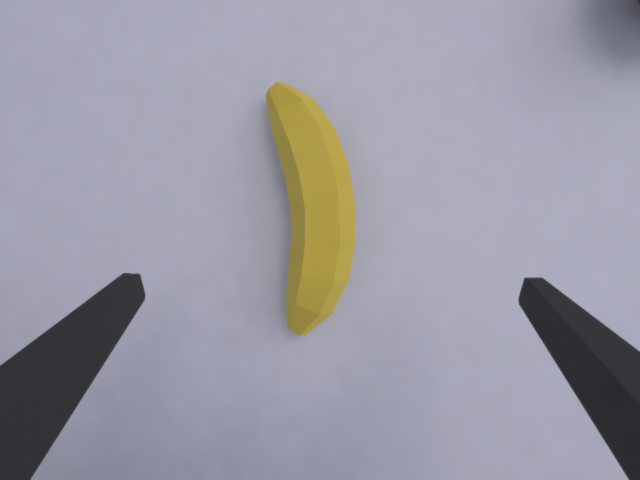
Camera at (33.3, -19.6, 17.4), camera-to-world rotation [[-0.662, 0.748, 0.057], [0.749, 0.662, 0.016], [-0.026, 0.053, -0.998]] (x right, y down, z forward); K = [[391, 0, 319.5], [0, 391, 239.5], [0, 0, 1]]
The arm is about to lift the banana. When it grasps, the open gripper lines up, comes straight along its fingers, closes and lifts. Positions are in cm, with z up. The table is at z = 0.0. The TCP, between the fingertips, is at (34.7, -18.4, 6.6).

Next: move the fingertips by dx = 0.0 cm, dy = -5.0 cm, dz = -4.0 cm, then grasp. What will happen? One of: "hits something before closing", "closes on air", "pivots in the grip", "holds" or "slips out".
closes on air
